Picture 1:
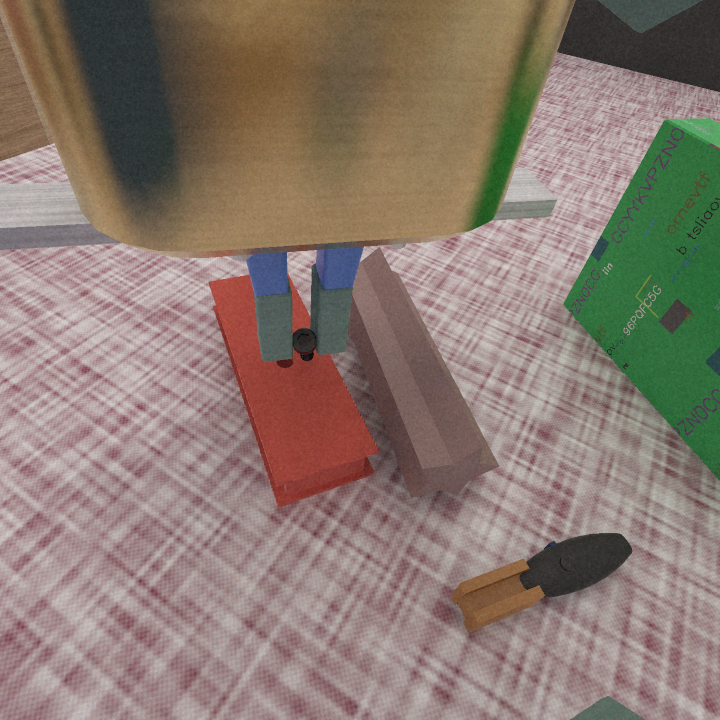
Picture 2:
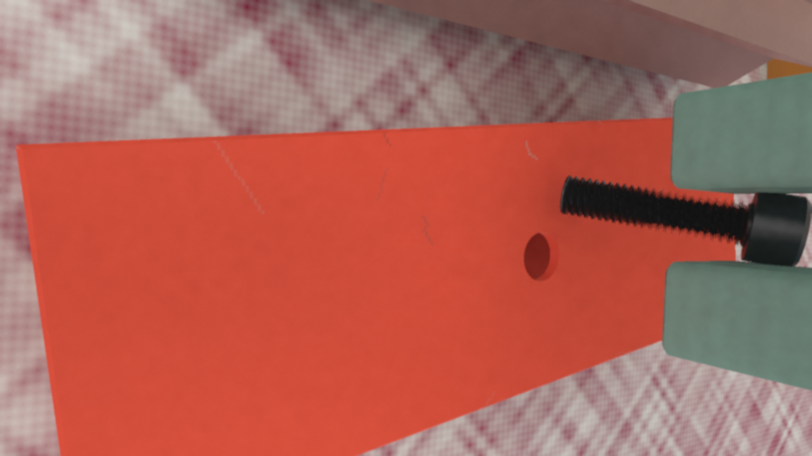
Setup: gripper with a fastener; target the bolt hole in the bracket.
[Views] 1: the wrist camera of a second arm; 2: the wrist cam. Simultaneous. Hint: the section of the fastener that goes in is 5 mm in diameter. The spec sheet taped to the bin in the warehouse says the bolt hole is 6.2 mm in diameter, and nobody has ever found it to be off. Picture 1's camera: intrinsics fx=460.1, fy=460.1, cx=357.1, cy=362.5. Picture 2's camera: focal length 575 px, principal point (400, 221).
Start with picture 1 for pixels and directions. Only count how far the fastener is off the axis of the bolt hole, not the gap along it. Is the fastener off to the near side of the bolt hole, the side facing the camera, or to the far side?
far
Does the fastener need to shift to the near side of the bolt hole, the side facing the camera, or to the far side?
near
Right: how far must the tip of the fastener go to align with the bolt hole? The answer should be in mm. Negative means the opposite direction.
-7.9
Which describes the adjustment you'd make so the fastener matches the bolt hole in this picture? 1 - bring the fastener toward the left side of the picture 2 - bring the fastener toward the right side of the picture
1
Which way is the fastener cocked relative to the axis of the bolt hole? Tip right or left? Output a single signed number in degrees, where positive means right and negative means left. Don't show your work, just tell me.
4
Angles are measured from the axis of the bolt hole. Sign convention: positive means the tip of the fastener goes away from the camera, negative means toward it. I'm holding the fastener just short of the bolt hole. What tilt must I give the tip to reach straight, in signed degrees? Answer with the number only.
-32
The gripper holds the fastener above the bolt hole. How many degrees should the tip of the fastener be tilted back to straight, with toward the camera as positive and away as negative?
+32°
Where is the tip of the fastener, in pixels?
(307, 354)
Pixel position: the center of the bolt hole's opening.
(285, 361)
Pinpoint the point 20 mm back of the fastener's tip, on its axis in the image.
(304, 342)
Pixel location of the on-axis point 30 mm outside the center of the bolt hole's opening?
(282, 297)
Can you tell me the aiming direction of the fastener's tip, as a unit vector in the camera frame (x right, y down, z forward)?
[-0.07, 0.17, 0.98]
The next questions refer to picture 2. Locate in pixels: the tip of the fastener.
(564, 194)
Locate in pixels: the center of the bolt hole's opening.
(541, 256)
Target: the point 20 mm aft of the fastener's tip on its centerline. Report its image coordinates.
(752, 225)
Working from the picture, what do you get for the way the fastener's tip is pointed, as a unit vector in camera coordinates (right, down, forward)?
[-0.88, -0.19, 0.44]
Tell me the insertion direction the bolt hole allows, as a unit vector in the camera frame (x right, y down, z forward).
[-0.53, -0.03, 0.85]
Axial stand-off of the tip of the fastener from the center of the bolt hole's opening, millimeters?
2.8 mm
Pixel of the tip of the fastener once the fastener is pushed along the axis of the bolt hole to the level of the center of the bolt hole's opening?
(548, 194)
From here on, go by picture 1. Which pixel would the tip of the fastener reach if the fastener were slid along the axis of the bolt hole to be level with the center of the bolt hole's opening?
(307, 359)
